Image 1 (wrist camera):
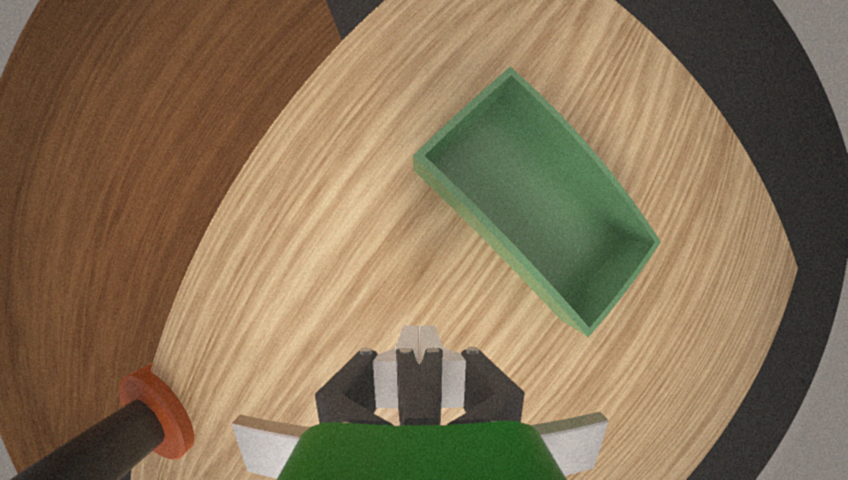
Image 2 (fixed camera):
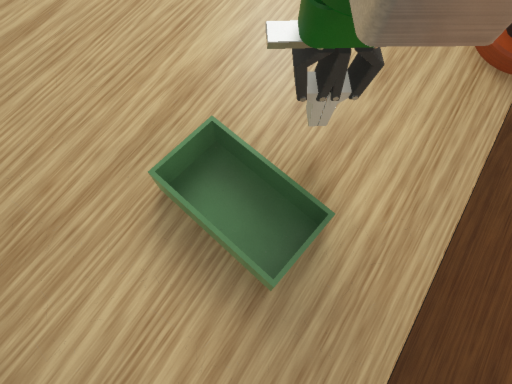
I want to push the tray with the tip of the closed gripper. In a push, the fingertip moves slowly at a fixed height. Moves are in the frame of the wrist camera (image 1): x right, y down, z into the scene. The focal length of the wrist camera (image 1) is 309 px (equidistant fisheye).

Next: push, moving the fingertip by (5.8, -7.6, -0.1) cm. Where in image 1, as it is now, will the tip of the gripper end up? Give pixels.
(531, 196)

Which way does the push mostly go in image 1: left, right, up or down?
up

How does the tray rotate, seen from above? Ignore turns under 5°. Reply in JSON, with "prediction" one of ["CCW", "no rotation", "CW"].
{"prediction": "CW"}
